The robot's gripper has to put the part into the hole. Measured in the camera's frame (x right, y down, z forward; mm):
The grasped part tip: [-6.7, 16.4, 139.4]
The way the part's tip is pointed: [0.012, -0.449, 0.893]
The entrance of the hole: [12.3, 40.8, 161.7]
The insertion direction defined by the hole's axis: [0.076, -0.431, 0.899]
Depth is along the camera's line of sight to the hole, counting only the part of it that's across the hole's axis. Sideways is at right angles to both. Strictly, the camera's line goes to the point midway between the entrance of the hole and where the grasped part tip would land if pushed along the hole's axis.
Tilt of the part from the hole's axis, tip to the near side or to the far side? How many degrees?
Near side, 1°
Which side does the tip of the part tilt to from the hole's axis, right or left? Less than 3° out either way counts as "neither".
Left
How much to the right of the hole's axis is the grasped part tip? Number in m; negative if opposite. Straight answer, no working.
-0.0205
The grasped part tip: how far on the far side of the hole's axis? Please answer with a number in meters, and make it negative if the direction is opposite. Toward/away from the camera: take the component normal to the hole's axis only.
-0.0302
